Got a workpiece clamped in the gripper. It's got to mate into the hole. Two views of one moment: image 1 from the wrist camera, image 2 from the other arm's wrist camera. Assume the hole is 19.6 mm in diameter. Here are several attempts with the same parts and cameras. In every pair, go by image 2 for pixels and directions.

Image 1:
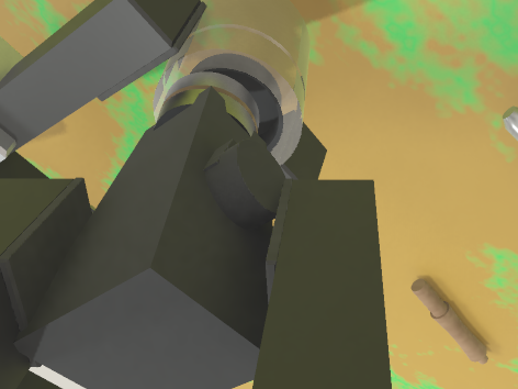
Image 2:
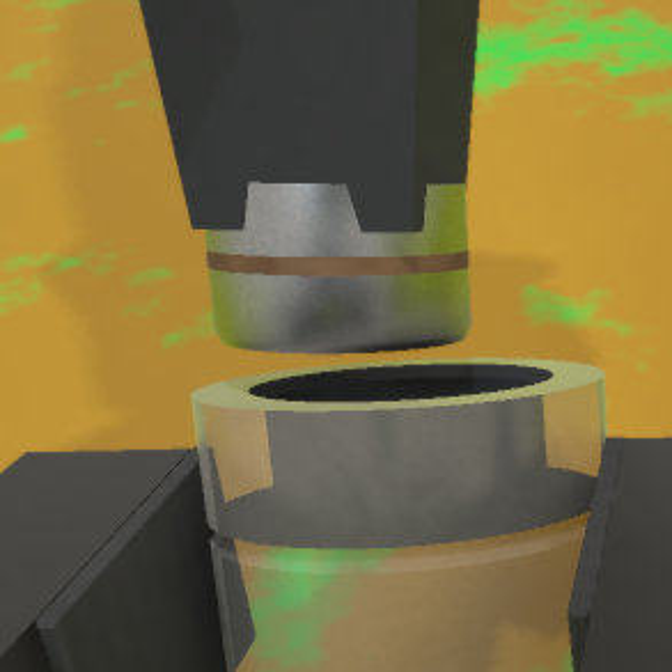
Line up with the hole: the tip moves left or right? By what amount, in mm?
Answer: right, 3.8 mm
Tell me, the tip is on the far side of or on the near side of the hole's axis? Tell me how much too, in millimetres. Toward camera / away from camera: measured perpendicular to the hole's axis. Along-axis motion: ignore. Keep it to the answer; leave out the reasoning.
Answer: far side, 1.4 mm

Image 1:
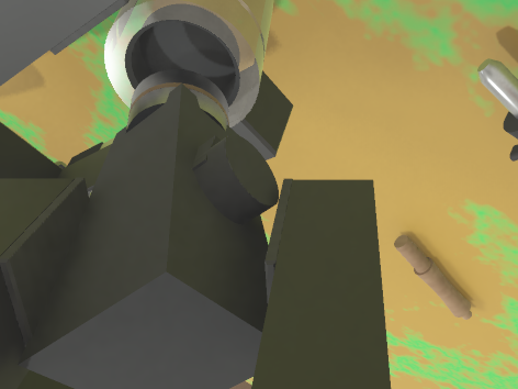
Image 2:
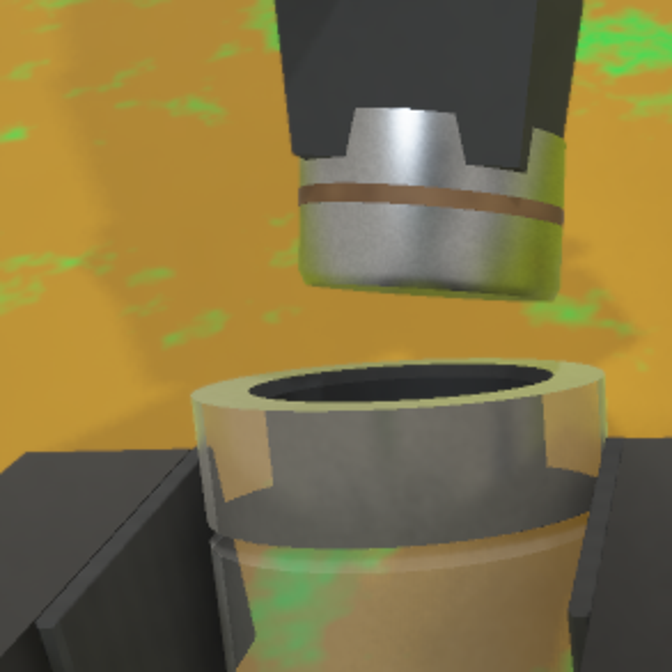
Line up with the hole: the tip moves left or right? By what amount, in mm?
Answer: left, 2.4 mm
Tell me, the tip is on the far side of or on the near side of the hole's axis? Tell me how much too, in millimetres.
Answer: near side, 2.6 mm

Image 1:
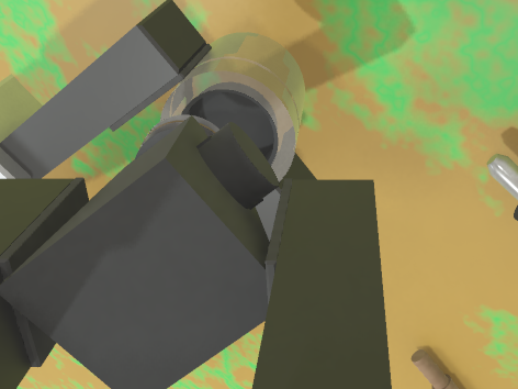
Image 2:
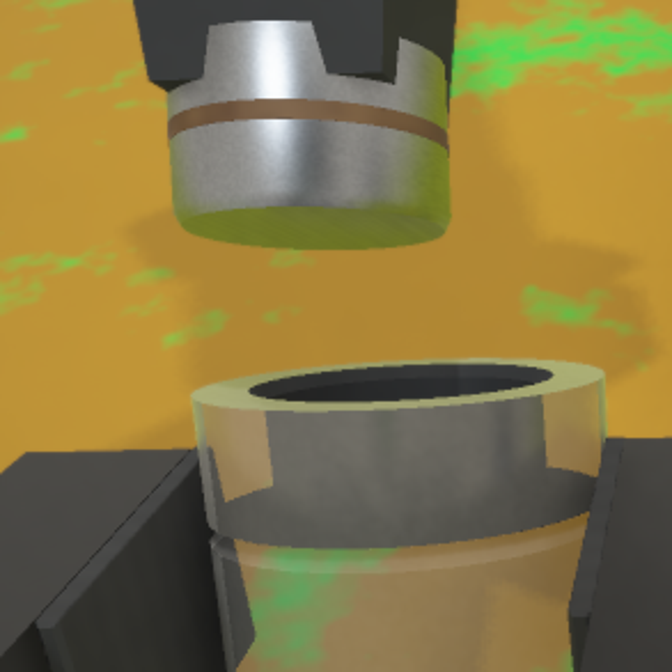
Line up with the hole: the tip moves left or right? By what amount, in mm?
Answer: right, 4.9 mm
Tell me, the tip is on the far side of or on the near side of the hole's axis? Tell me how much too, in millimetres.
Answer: near side, 3.5 mm

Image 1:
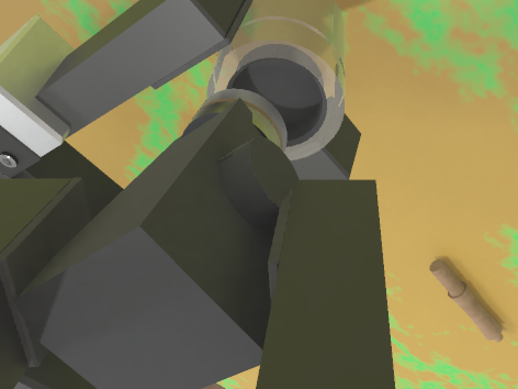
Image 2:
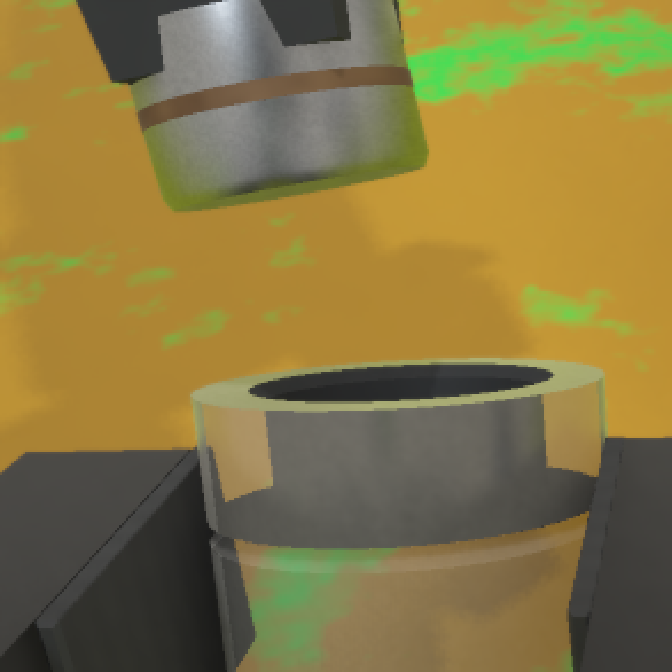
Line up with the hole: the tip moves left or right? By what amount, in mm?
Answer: right, 5.7 mm
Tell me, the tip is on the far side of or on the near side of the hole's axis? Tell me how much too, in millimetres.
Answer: near side, 1.0 mm

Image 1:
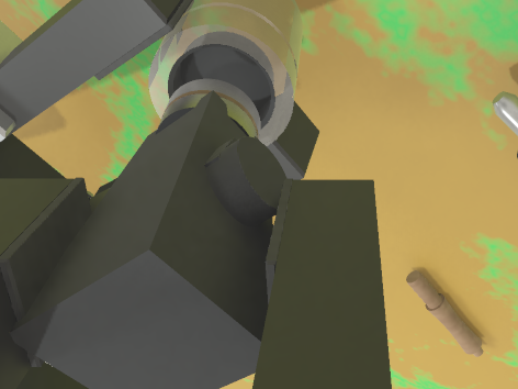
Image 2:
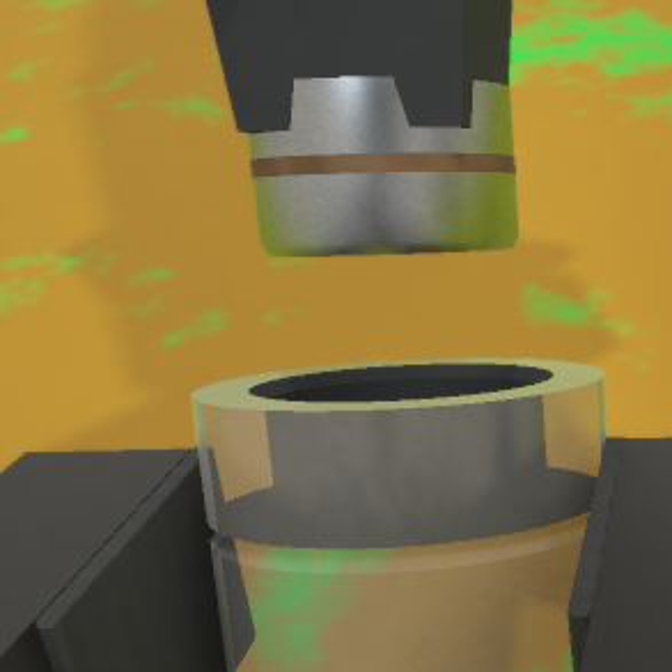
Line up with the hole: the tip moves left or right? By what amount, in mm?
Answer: 0.0 mm
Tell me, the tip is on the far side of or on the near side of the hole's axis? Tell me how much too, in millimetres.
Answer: 0.0 mm
